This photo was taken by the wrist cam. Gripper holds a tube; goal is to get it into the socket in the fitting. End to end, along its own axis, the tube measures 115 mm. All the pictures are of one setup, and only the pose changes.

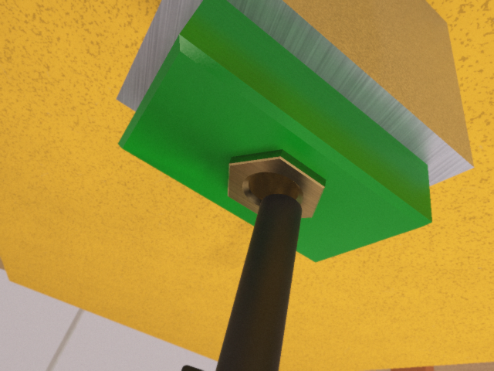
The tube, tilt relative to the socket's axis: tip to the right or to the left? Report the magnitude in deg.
left, 1°

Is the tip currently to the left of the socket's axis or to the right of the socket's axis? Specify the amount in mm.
right, 3.5 mm

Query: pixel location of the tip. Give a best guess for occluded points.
[280, 208]

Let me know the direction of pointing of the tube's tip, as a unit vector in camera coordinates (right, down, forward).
[0.22, -0.68, 0.70]

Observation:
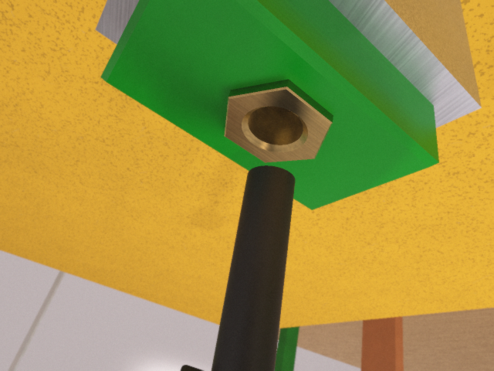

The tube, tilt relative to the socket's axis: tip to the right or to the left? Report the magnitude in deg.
left, 3°

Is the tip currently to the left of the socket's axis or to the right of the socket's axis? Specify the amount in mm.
right, 2.0 mm

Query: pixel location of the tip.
[271, 178]

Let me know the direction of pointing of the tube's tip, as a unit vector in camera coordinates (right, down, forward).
[0.16, -0.87, 0.47]

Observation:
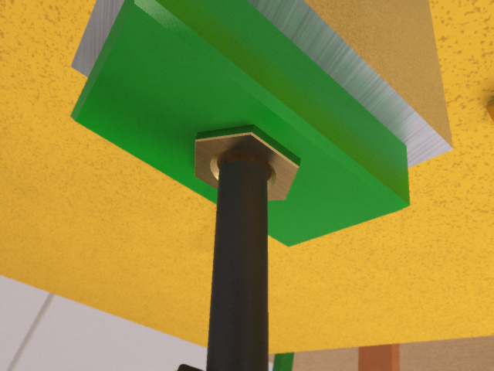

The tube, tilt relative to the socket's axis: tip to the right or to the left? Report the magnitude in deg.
left, 13°

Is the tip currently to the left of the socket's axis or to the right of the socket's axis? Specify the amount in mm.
right, 0.1 mm

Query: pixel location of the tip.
[243, 173]

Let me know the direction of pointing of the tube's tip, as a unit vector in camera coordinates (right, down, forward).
[0.02, -0.89, 0.45]

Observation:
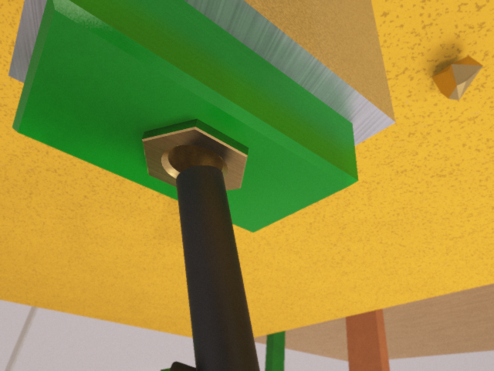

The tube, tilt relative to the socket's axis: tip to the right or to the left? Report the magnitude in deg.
left, 17°

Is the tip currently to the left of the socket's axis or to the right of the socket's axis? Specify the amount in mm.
right, 2.0 mm

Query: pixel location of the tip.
[199, 178]

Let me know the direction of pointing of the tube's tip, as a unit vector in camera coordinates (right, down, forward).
[-0.19, -0.85, 0.49]

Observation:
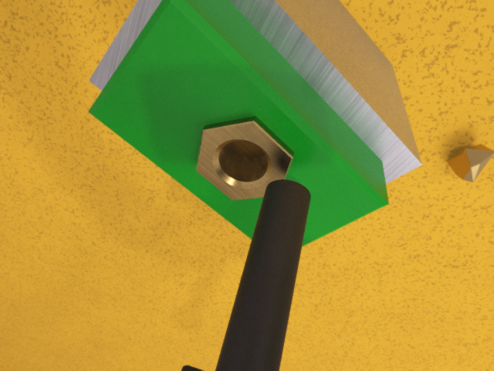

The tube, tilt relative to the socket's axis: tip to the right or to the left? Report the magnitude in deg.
right, 1°

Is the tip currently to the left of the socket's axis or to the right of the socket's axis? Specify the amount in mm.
right, 14.9 mm

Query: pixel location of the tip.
[288, 193]

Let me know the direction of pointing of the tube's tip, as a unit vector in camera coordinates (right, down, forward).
[0.25, -0.78, 0.57]
